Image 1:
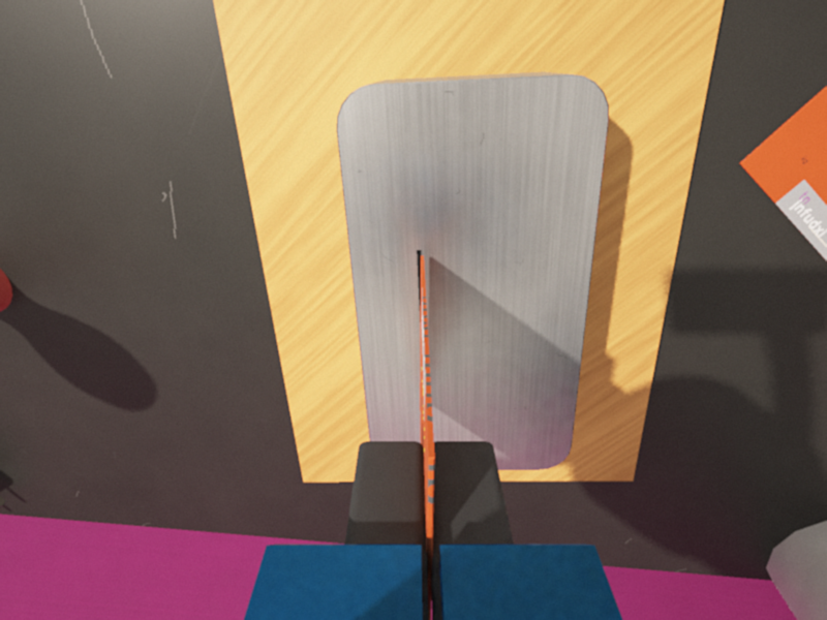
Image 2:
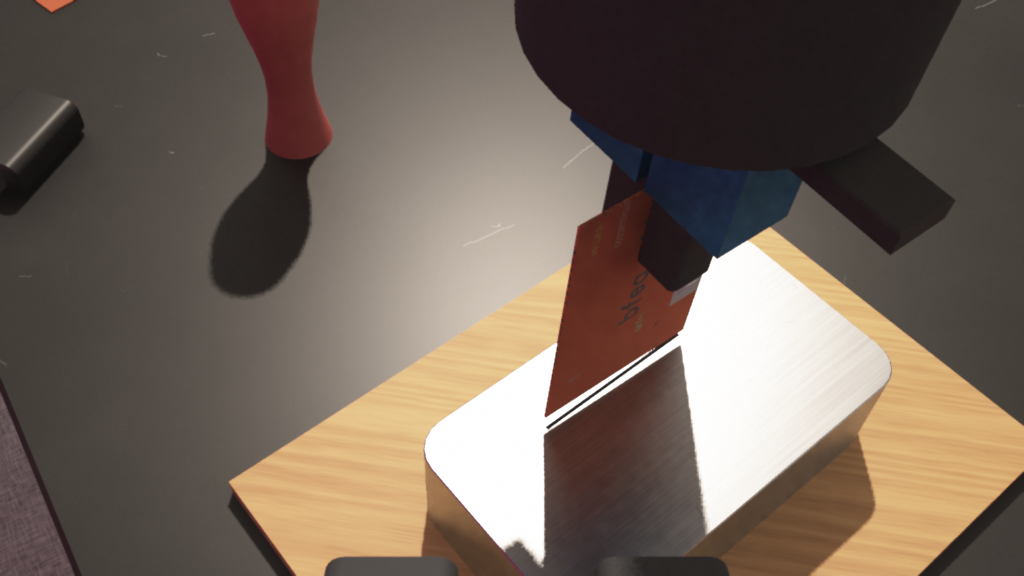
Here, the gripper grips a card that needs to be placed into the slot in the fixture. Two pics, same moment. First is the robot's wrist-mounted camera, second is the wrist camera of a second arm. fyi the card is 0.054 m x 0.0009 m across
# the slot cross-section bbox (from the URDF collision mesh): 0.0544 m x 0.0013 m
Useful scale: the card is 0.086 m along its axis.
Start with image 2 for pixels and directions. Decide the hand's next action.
Roll the card 2.6 degrees anticlockwise, as seen from its back end. Then push it straight in.
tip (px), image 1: (421, 335)
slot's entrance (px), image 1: (422, 329)
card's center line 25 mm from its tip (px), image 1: (422, 379)
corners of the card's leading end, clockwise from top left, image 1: (420, 260), (423, 260), (422, 401), (419, 401)
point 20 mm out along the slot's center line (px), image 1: (420, 361)
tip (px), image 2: (615, 371)
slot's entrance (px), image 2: (614, 379)
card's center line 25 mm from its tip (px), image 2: (628, 324)
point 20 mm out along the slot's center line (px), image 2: (622, 341)
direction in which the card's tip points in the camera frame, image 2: [-0.05, 0.59, 0.81]
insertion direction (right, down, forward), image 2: [-0.03, 0.61, 0.79]
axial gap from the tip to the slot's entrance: 4.1 mm
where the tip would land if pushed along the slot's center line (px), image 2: (614, 379)
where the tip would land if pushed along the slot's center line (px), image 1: (422, 329)
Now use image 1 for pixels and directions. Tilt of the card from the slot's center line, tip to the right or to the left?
left
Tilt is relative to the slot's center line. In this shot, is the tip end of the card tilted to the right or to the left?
It's tilted to the left.
